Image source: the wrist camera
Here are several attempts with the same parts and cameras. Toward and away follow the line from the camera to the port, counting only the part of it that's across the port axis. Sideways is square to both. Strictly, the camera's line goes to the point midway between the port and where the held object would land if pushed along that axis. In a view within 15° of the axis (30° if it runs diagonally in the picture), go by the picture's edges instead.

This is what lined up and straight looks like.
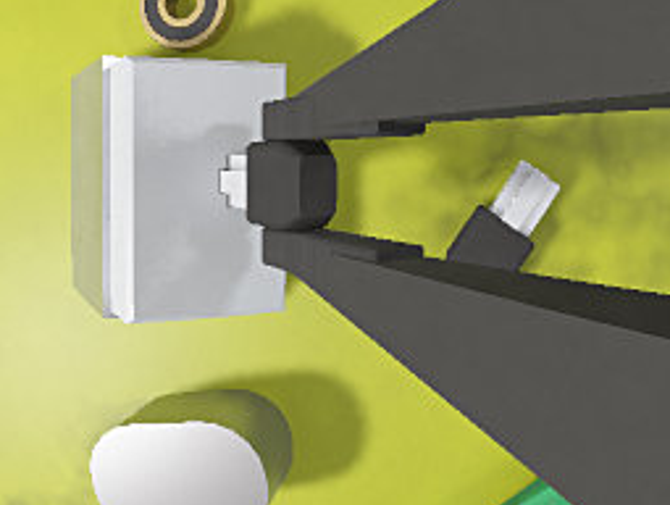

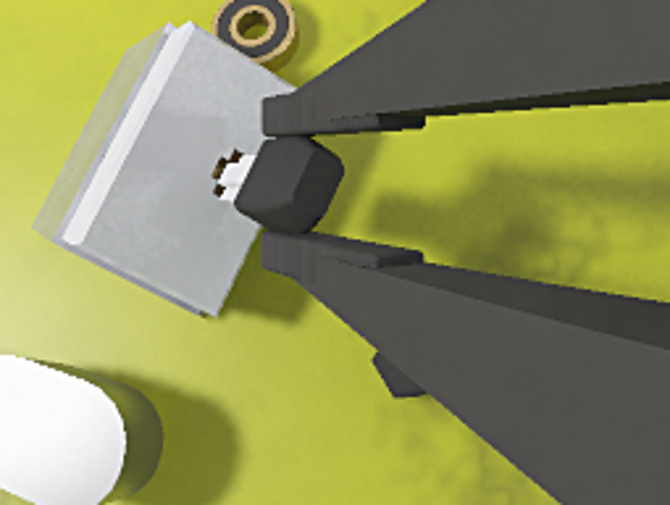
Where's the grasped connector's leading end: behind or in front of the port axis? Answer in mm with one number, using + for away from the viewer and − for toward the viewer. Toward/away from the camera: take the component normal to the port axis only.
-1

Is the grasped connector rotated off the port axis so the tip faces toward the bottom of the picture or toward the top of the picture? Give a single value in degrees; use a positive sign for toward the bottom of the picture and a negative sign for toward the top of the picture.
2

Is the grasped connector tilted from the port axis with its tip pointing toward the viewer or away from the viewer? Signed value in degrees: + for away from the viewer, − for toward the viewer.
0
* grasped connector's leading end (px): [241, 184]
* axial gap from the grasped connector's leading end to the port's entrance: 6 mm

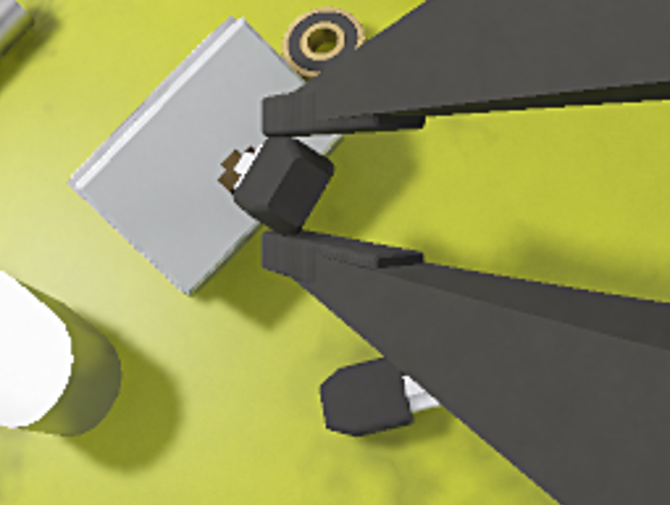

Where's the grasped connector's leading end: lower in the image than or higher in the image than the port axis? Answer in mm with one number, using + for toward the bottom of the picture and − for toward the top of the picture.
-1

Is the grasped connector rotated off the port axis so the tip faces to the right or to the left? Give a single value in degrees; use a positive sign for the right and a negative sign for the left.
1

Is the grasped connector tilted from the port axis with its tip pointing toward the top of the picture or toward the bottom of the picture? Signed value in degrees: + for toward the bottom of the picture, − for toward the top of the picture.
-2
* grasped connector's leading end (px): [259, 172]

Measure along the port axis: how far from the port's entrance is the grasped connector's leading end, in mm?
Can't tell exactly when looking along the axis: probably 0 to 16 mm. A side view would settle it.

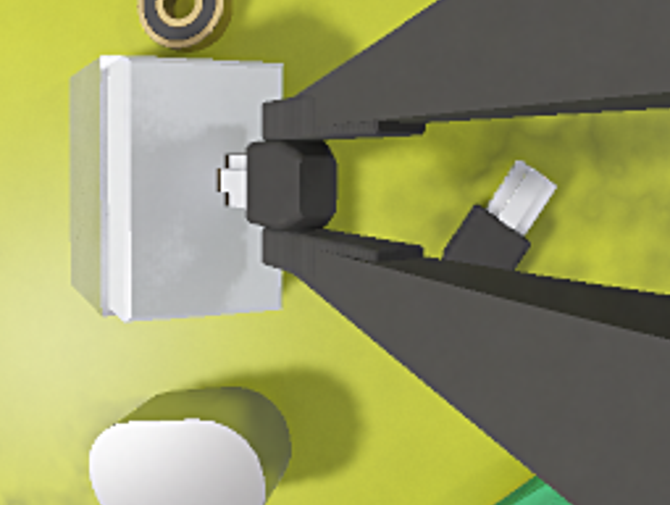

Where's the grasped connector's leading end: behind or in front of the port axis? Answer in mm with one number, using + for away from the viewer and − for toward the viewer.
0

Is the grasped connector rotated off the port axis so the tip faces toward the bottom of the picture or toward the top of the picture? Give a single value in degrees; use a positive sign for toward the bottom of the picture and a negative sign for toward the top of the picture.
0

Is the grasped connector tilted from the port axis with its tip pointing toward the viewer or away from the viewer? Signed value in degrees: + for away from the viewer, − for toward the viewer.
0
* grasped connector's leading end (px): [242, 180]
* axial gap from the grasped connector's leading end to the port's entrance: 1 mm

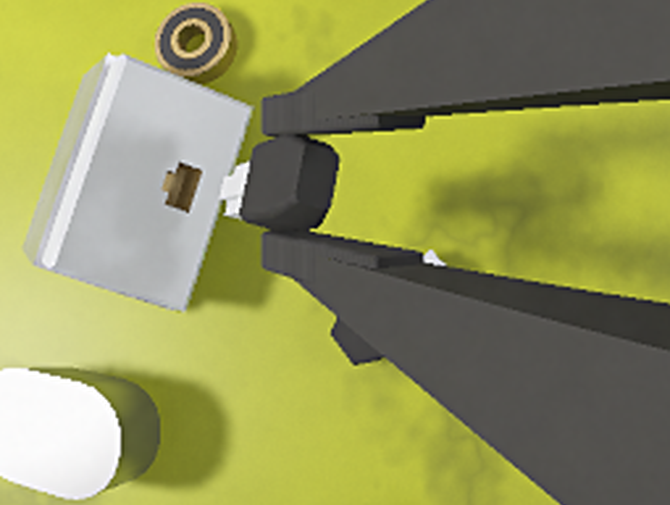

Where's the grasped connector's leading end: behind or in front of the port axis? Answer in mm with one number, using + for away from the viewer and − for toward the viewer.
5

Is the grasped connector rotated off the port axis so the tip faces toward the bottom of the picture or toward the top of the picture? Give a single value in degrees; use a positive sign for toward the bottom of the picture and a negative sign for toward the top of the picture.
7

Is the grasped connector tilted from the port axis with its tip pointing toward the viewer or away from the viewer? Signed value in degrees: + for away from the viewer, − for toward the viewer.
-1
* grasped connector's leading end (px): [242, 194]
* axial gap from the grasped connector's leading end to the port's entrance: 29 mm

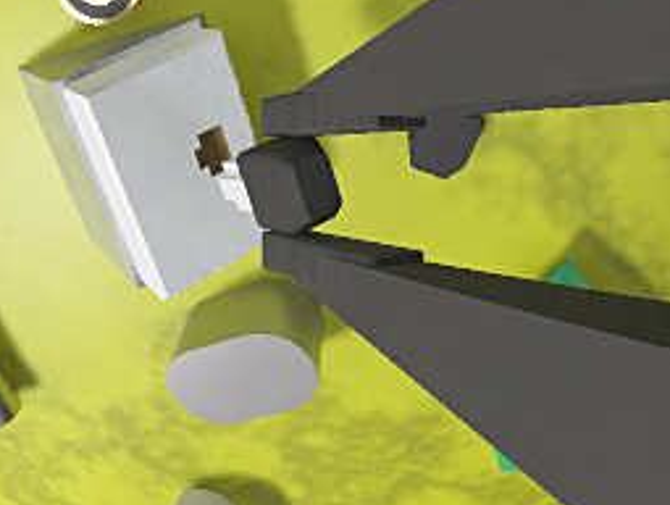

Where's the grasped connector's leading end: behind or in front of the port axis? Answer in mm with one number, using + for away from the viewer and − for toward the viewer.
-1

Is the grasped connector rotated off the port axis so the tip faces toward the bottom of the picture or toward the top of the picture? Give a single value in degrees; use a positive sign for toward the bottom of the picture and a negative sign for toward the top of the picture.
9

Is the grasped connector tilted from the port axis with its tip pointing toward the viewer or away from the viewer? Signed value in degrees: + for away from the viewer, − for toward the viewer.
11
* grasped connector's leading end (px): [242, 180]
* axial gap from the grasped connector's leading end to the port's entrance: 19 mm

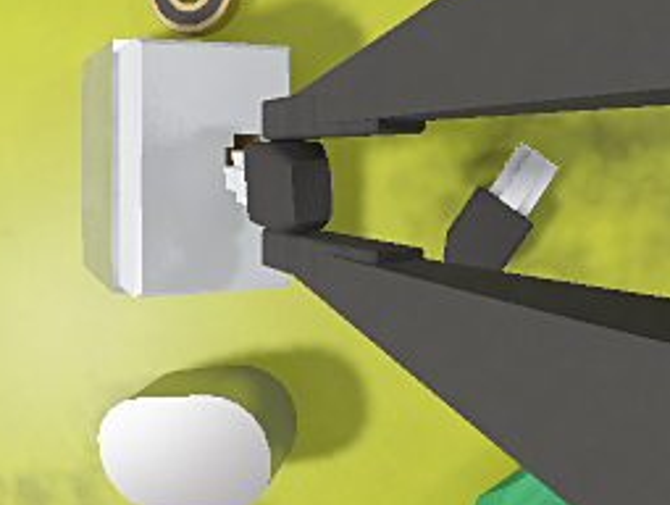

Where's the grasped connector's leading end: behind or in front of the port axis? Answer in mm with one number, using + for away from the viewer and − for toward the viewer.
-2

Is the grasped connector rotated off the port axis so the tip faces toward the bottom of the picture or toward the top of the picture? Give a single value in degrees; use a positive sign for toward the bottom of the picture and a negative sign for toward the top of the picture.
-3

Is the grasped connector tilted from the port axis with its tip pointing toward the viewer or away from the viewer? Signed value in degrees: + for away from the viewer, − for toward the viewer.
3
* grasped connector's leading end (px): [247, 174]
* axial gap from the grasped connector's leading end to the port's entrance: 4 mm

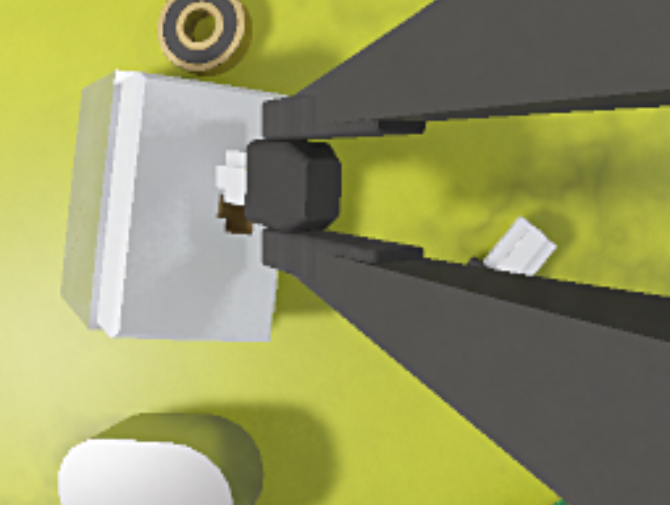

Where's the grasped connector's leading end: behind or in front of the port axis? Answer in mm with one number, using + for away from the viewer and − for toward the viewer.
-2

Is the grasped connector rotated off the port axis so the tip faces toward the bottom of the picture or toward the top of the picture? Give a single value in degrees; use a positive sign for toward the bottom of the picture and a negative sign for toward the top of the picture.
-3

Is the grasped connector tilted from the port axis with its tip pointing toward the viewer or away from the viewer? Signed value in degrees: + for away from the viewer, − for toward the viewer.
-4
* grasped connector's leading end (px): [237, 175]
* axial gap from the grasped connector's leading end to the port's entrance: 1 mm
